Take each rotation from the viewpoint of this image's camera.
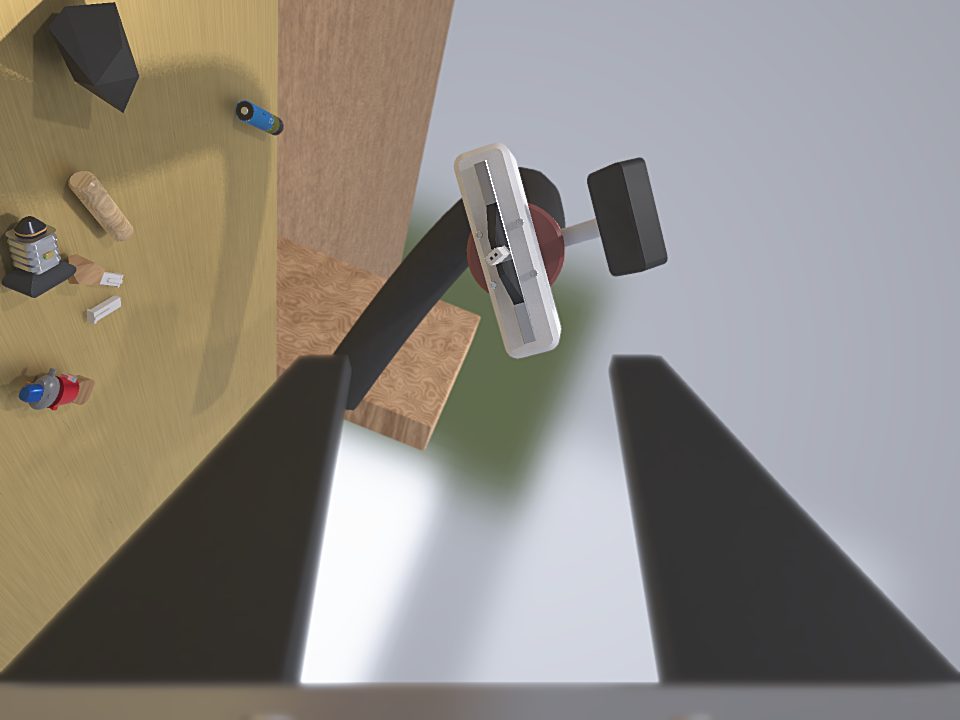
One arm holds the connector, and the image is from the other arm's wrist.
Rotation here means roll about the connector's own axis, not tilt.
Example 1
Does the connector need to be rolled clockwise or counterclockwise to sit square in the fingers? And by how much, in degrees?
Clockwise, 25°

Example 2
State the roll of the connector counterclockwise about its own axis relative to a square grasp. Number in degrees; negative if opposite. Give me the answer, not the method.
25
